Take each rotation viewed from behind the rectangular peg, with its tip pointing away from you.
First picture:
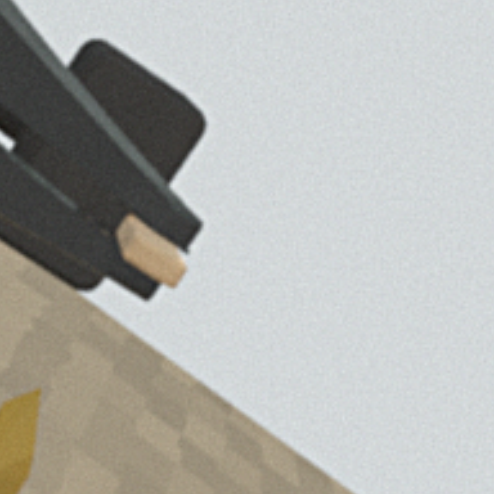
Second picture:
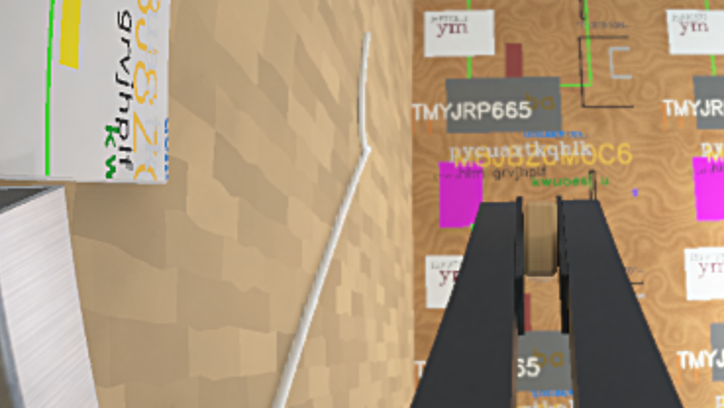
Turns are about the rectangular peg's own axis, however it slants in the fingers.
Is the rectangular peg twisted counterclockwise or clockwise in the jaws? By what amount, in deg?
clockwise, 2°
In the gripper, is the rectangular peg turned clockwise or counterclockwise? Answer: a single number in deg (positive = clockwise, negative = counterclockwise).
+2
